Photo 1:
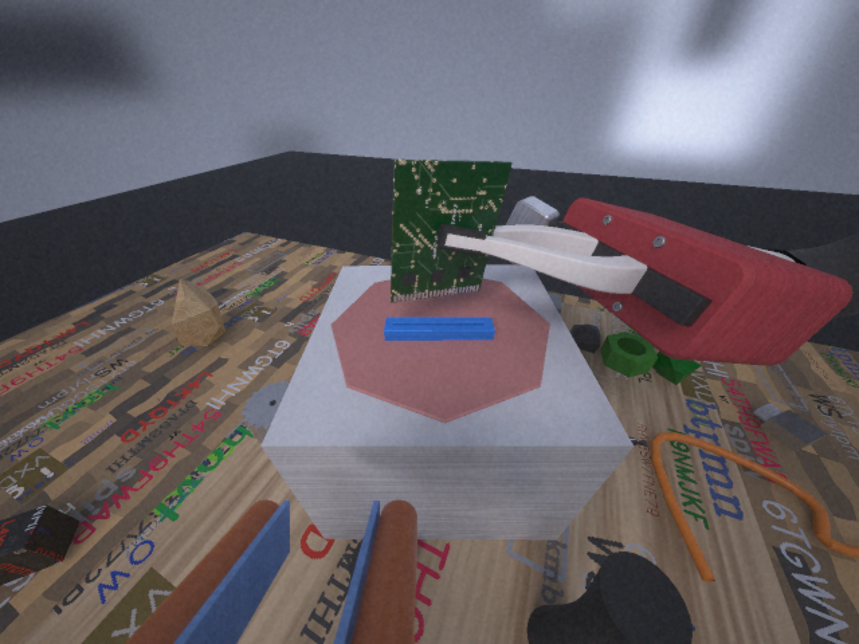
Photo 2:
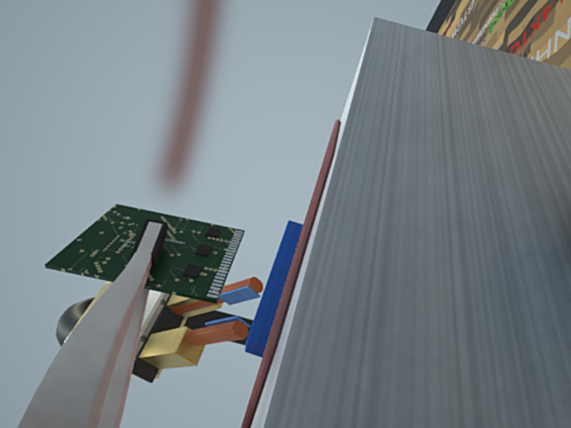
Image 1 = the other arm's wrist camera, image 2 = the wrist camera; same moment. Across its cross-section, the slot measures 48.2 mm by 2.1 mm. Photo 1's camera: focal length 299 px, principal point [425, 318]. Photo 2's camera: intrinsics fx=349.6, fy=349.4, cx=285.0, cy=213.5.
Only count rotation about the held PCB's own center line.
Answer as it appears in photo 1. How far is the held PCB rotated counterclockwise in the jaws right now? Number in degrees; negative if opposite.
11

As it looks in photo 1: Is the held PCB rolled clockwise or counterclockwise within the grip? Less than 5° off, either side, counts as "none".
counterclockwise

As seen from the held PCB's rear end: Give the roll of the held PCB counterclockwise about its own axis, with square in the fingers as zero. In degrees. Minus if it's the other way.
11

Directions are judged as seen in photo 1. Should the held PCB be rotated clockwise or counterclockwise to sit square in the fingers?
clockwise
